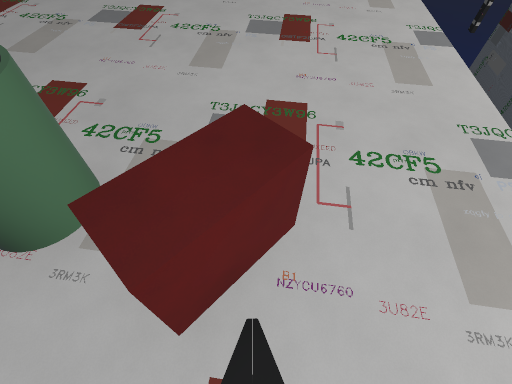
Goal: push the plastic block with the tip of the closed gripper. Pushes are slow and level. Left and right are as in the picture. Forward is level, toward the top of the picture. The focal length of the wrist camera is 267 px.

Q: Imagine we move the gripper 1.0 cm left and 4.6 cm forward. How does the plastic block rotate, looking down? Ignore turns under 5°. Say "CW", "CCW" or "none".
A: CCW

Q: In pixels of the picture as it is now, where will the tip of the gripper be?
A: (236, 242)

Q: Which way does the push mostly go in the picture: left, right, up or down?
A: up
